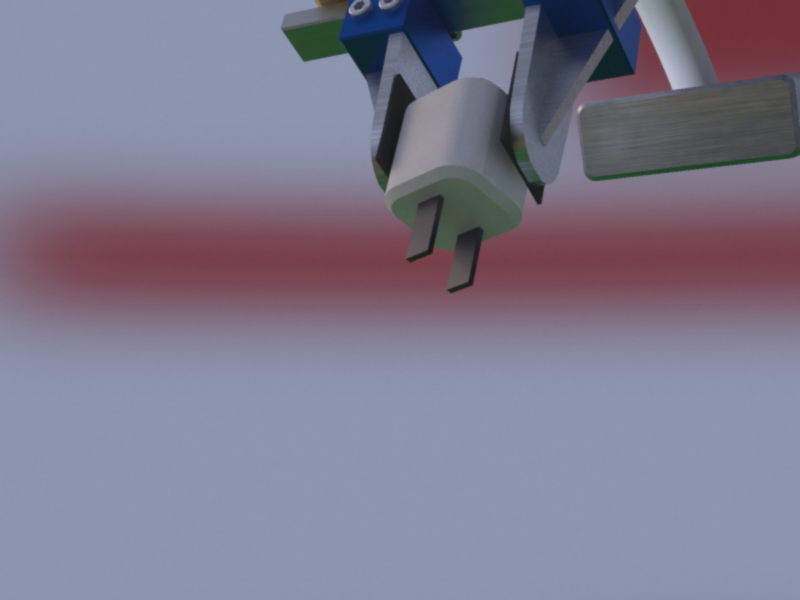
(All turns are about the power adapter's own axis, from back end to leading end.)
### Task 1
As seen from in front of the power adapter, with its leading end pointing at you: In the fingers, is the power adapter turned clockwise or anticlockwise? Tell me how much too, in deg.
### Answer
anticlockwise, 18 deg
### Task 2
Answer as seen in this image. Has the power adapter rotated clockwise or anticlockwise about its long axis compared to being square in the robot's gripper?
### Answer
anticlockwise
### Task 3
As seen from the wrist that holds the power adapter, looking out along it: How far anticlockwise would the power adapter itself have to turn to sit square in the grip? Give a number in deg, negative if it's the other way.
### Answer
18
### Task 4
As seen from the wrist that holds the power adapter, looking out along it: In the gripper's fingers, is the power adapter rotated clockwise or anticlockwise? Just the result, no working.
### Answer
clockwise
